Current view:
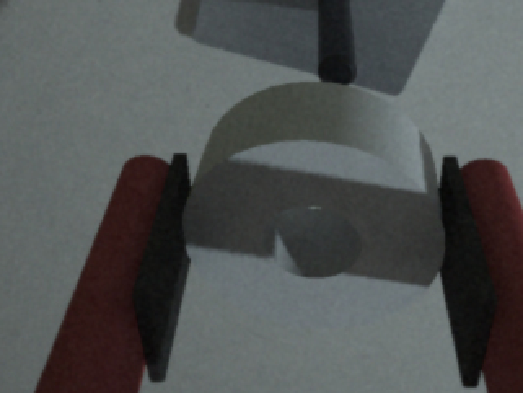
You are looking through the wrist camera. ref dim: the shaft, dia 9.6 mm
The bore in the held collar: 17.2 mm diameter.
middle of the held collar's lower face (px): (317,176)
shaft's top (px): (337,74)
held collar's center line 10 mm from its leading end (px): (314,215)
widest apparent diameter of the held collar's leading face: 232 px
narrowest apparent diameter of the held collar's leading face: 175 px
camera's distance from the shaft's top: 14.8 cm
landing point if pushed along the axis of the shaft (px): (317,81)
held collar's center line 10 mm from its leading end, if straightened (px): (317,215)
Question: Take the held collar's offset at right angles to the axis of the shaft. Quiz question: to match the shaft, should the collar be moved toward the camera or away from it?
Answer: Toward it
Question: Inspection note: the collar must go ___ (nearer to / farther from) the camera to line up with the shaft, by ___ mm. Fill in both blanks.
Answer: Nearer to, 2 mm
